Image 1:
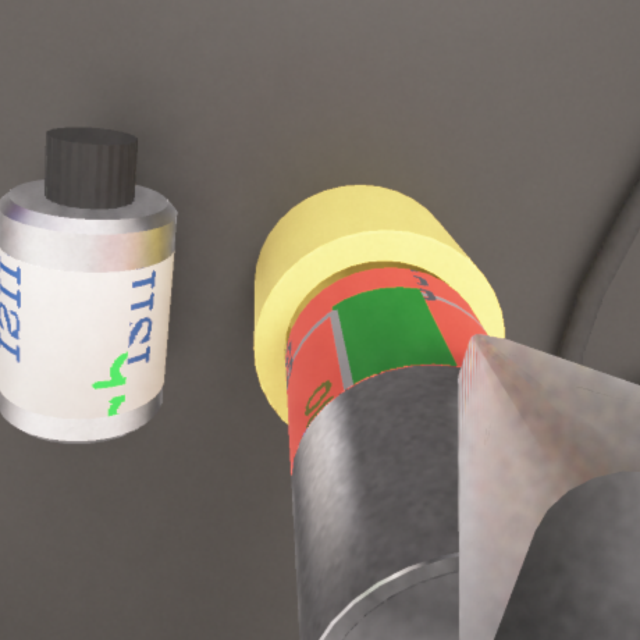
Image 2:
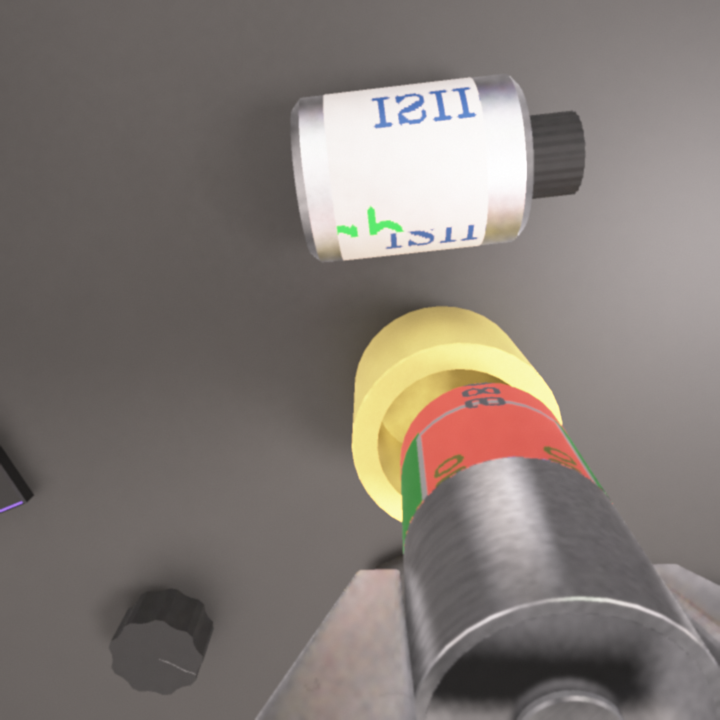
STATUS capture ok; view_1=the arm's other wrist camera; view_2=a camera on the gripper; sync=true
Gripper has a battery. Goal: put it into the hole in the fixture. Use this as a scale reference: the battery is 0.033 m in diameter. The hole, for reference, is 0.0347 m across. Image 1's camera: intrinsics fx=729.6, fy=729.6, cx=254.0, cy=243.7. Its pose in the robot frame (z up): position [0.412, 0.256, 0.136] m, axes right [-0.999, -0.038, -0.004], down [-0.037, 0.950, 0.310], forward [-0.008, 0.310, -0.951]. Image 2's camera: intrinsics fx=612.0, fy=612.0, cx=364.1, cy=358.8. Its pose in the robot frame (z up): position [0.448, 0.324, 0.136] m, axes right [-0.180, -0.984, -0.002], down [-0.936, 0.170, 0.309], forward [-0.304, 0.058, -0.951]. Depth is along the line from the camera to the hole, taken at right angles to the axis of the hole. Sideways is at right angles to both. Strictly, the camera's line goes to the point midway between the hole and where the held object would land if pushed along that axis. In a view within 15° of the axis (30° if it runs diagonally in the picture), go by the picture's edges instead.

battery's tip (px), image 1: (384, 358)
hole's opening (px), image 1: (379, 350)
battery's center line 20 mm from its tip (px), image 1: (406, 428)
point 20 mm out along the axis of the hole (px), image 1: (399, 407)
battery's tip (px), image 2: (483, 459)
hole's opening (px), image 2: (457, 444)
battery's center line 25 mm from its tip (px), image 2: (505, 532)
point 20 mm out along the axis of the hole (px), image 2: (472, 492)
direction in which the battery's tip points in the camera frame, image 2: [0.04, -0.31, 0.95]
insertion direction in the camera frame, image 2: [0.00, -0.31, 0.95]
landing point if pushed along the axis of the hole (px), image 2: (474, 436)
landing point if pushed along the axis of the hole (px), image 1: (374, 331)

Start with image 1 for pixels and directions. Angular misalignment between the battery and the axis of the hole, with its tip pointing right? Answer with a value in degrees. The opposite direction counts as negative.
1

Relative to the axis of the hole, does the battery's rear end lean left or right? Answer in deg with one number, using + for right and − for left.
-1

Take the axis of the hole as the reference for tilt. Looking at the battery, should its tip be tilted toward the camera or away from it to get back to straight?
away

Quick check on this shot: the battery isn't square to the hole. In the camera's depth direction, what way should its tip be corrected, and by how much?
Away from the camera, 2°

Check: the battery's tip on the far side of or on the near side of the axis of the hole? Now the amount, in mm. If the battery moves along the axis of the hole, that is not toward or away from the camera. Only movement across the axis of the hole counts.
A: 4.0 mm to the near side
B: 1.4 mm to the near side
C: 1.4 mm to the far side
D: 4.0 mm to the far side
A
